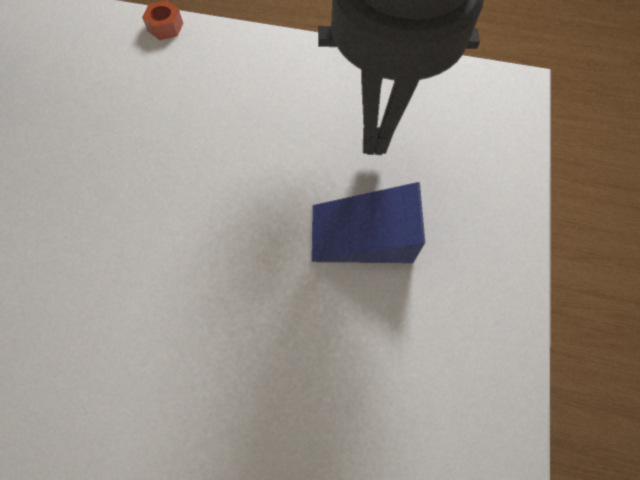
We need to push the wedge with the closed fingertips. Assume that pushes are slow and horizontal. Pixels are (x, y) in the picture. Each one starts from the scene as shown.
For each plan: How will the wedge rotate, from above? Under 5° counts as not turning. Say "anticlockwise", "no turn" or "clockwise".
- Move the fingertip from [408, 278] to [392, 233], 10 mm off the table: anticlockwise
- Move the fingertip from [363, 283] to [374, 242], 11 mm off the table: no turn
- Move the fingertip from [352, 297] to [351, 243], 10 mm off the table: clockwise
